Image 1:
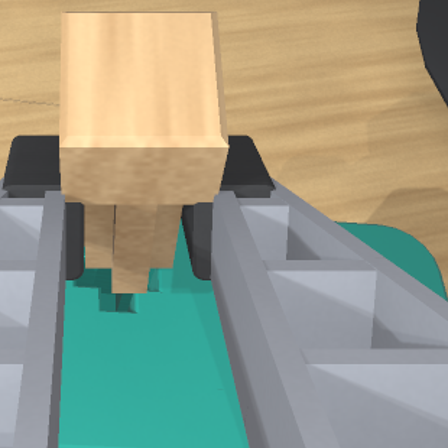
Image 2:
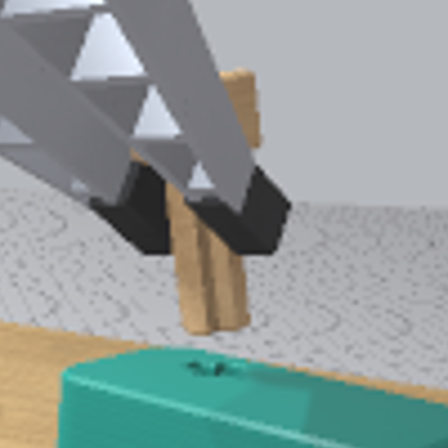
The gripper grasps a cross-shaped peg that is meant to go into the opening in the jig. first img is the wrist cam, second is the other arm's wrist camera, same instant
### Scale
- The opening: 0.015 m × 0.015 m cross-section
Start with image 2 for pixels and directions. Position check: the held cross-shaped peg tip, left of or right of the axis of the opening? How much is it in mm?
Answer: left, 1.1 mm
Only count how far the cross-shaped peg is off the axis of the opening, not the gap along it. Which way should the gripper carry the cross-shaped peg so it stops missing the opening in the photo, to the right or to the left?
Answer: It should carry it to the right.
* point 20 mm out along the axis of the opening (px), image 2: [225, 282]
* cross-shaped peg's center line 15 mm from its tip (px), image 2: [209, 263]
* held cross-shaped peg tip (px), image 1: [128, 254]
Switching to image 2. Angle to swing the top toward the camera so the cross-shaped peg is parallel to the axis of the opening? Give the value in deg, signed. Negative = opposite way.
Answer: -2
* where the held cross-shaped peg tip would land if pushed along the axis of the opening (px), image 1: [119, 283]
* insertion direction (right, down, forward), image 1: [-0.14, 0.66, 0.74]
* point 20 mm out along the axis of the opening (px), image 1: [136, 209]
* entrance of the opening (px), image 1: [117, 272]
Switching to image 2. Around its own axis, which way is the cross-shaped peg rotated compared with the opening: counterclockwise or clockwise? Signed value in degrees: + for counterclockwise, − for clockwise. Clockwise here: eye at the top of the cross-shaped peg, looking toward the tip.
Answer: 0
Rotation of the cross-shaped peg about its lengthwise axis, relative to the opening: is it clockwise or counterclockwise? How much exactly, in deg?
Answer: 0 degrees
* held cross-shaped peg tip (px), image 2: [216, 328]
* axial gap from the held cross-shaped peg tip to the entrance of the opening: 9.7 mm
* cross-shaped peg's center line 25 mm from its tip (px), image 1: [133, 186]
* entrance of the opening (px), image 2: [218, 369]
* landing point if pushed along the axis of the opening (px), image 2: [213, 370]
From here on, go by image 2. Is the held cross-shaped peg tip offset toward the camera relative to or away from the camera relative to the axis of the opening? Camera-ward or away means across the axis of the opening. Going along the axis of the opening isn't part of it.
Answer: toward
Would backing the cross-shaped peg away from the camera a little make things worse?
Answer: No
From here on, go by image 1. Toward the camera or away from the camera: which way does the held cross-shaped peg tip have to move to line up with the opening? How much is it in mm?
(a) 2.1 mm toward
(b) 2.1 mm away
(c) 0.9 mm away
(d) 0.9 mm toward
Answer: b
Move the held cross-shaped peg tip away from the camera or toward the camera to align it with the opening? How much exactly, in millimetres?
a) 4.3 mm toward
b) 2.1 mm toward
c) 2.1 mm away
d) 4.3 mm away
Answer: c
